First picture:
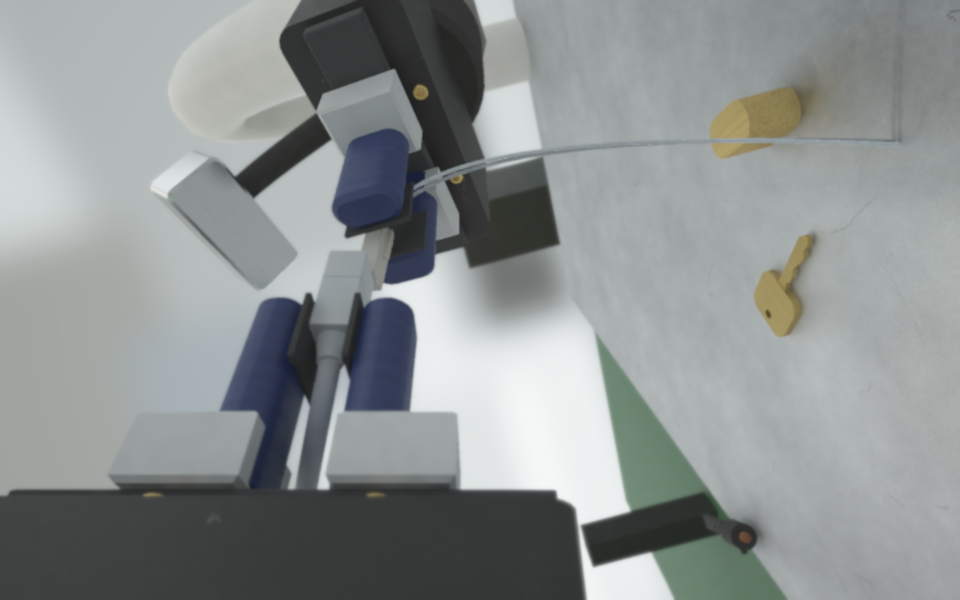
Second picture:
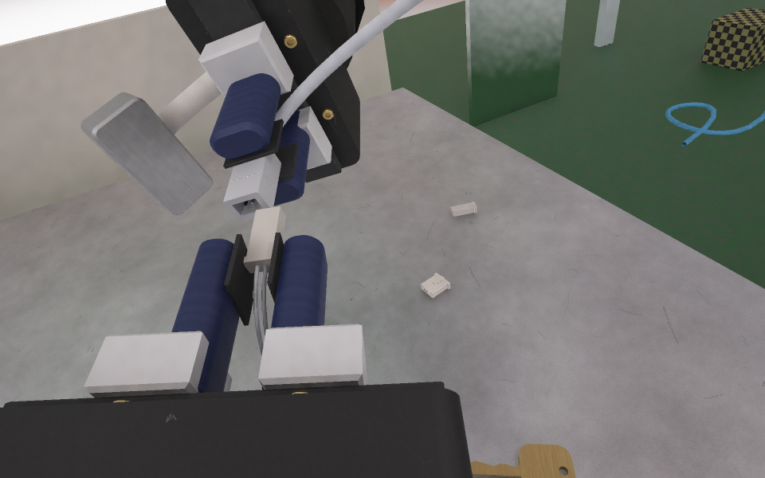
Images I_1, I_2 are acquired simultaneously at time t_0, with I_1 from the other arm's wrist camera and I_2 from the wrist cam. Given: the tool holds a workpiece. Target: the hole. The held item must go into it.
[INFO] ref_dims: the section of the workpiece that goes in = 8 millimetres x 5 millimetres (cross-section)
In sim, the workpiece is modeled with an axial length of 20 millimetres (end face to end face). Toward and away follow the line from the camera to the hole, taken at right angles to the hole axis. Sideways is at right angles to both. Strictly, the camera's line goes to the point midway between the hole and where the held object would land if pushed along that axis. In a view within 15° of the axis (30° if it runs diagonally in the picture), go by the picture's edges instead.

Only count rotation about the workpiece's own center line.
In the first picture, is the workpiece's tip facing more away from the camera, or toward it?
toward

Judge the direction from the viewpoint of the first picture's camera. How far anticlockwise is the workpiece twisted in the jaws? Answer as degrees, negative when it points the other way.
-10

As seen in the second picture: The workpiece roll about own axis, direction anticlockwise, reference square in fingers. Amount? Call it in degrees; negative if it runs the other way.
+10

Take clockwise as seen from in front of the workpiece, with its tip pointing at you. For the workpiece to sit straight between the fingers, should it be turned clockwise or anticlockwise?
anticlockwise

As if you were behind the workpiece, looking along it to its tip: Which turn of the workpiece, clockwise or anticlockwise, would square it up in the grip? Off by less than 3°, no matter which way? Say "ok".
clockwise
